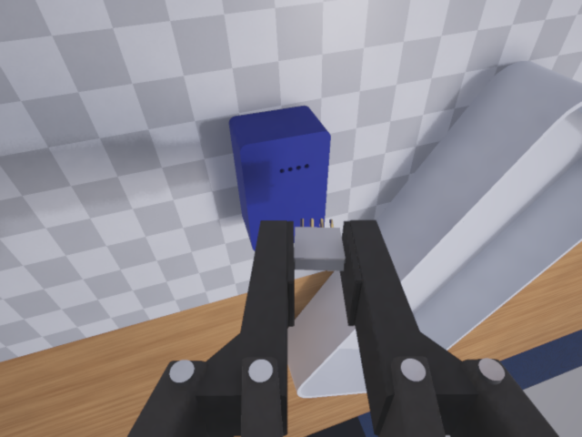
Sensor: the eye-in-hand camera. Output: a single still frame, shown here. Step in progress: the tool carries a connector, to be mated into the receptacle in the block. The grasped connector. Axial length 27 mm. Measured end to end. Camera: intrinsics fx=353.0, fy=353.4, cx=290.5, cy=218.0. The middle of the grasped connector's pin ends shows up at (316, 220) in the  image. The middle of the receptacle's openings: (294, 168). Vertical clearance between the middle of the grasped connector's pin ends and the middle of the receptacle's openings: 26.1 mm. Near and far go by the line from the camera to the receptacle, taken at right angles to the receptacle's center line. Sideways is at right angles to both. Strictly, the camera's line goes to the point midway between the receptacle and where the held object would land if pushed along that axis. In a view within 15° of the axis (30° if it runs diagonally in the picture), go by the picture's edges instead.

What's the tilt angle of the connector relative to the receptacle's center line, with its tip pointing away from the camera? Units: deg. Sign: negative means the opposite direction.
20

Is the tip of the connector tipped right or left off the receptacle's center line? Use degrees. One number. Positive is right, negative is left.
12

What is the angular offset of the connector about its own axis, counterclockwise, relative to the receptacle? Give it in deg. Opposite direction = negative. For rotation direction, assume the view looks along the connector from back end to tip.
-3

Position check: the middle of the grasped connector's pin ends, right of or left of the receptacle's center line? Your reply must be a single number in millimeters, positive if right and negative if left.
-2.1

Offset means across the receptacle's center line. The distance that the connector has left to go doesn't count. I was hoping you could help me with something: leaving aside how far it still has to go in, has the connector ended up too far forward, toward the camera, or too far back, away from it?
back

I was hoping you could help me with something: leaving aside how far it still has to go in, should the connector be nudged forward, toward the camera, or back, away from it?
forward
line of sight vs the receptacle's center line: 38 degrees
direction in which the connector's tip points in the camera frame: [0.03, -0.49, 0.87]
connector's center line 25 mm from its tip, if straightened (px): (344, 272)
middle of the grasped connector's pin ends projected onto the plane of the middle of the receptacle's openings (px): (294, 179)
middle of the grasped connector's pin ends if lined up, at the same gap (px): (317, 209)
